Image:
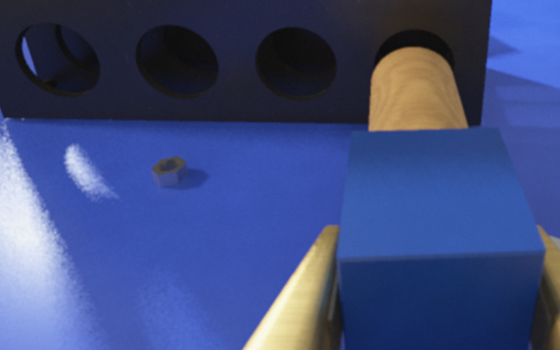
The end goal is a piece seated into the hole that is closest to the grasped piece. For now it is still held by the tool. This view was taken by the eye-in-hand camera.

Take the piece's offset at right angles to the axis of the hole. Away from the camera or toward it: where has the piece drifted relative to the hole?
Away from it
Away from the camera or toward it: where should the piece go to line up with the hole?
Toward it
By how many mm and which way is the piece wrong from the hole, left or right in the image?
1.0 mm left
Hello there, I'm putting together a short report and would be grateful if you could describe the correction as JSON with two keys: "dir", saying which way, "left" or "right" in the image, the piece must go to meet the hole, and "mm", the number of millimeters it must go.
{"dir": "right", "mm": 1.0}
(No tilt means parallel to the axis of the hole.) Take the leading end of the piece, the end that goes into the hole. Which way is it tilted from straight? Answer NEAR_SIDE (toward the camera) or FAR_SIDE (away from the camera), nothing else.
NEAR_SIDE
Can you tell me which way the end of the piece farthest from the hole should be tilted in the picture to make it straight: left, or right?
Left
